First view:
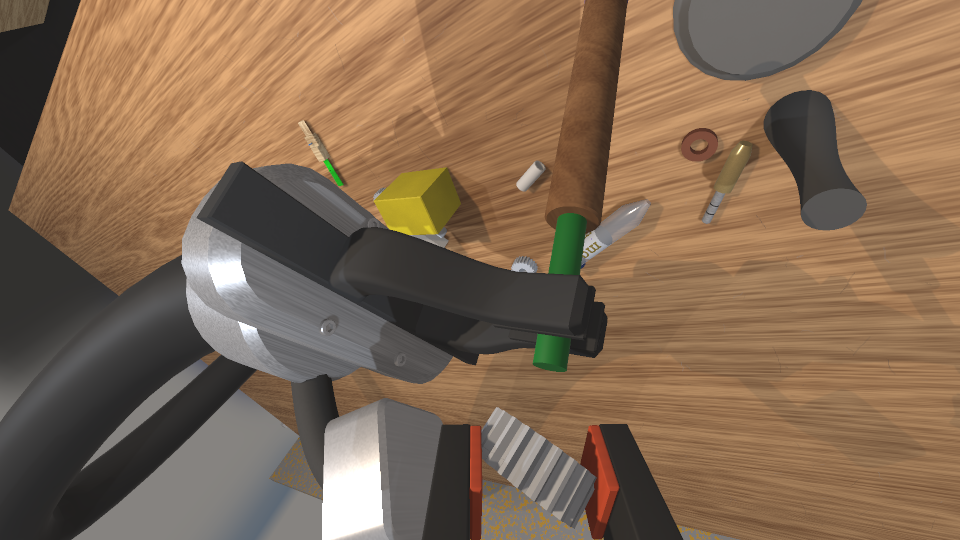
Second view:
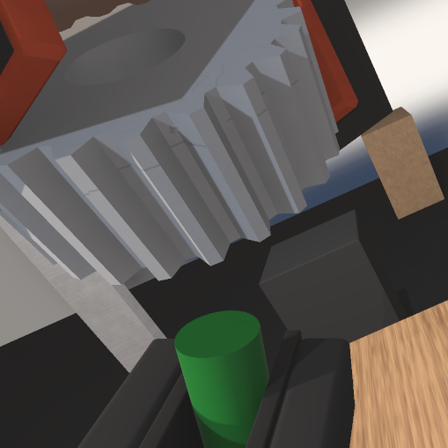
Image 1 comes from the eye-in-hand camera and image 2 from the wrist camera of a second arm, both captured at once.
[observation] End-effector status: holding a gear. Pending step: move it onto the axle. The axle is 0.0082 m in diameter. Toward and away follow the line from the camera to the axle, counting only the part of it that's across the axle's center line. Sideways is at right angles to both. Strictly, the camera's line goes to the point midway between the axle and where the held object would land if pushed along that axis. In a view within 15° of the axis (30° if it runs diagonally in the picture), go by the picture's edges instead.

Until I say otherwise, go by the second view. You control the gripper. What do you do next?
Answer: Swing the gear's tail end 17 degrees right and 15 degrees to the far side, pivoting on its leading end. Move the gear 1.2 mm left and 0.9 mm to the near side. Then guide it straight on.
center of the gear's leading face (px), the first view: (544, 442)
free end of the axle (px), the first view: (549, 367)
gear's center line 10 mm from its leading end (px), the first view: (520, 483)
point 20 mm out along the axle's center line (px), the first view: (535, 456)
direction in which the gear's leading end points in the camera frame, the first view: [0.57, -0.76, 0.30]
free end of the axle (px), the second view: (218, 332)
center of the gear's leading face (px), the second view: (195, 170)
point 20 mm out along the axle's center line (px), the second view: (172, 135)
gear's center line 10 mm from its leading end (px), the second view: (129, 59)
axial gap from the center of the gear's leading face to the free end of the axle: 16.6 mm
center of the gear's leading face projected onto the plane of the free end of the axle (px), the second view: (229, 324)
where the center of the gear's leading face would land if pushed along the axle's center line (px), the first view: (555, 368)
